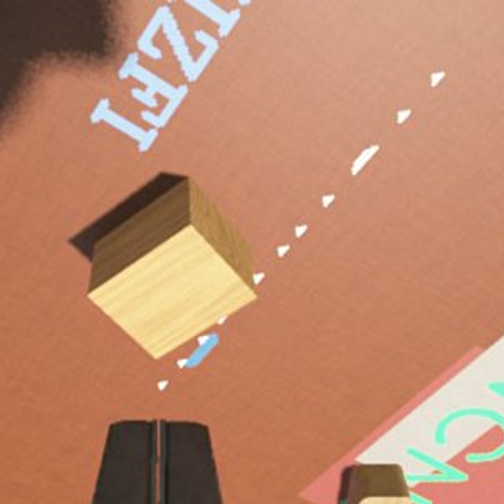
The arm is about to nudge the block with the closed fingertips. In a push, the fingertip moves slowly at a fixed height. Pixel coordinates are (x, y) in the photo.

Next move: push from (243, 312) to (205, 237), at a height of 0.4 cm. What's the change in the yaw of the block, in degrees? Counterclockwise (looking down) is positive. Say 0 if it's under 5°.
31
